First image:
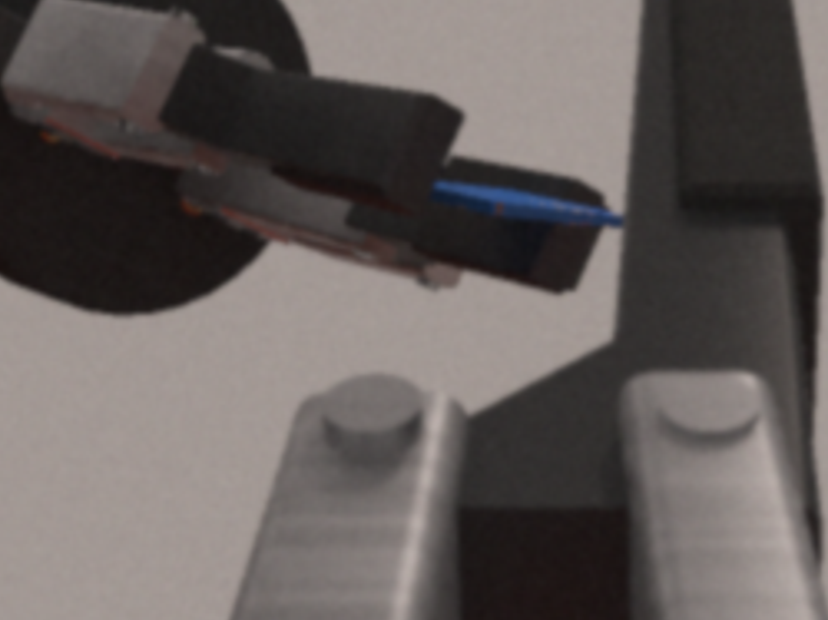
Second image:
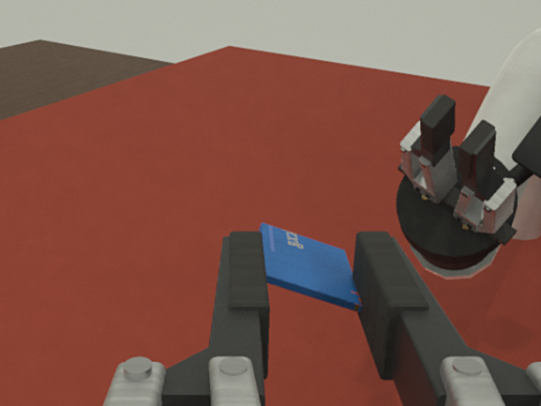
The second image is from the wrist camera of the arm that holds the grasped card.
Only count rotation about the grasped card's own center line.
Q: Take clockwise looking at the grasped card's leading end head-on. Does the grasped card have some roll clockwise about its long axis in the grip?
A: no
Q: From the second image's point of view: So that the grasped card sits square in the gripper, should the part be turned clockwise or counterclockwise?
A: counterclockwise
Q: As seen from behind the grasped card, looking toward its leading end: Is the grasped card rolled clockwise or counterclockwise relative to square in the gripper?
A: clockwise
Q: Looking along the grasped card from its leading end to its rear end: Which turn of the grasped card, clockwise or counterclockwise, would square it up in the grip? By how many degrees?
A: 19 degrees clockwise
